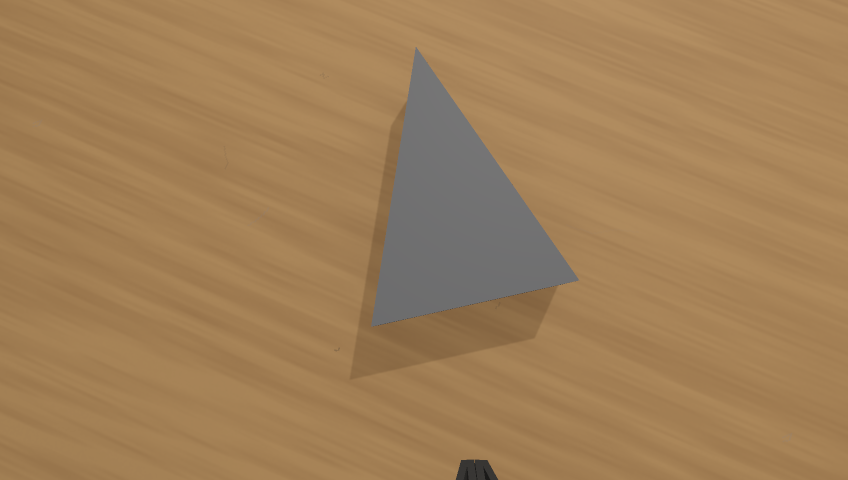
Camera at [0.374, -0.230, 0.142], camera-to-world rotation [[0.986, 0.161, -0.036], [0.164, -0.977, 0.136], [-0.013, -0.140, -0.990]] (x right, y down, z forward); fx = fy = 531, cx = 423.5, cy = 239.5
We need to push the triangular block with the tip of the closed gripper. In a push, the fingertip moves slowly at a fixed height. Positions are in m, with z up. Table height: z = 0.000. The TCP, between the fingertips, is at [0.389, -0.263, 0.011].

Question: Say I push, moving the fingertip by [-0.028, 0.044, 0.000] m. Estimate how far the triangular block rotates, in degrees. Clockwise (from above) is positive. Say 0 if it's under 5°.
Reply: 25
